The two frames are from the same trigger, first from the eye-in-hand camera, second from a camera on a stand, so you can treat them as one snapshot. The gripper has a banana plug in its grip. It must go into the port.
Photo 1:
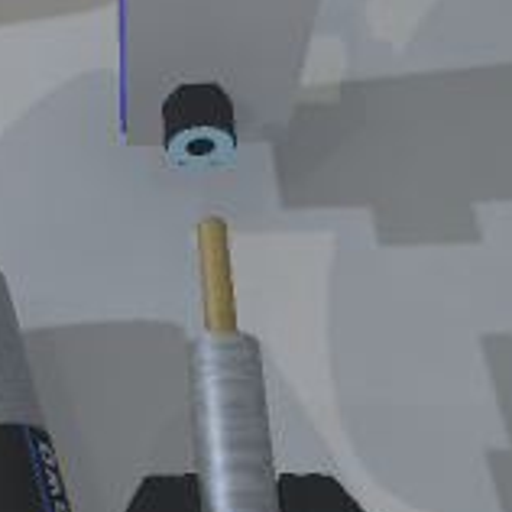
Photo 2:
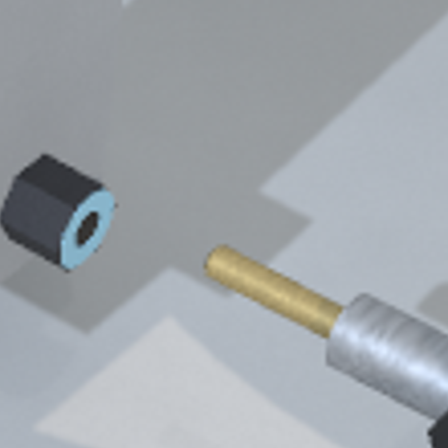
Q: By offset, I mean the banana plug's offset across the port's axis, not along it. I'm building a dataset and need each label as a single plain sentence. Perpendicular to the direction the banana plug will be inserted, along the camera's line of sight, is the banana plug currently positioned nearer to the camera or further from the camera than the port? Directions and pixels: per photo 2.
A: It is positioned nearer to the camera.
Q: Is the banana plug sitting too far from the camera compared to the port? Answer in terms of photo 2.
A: No
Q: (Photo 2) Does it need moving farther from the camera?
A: Yes.
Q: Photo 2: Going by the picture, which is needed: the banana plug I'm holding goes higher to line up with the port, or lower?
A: lower
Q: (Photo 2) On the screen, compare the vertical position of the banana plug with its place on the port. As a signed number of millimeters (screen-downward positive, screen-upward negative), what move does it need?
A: +4 mm
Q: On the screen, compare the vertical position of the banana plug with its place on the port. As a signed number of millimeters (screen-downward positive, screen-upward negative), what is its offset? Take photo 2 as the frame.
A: -4 mm
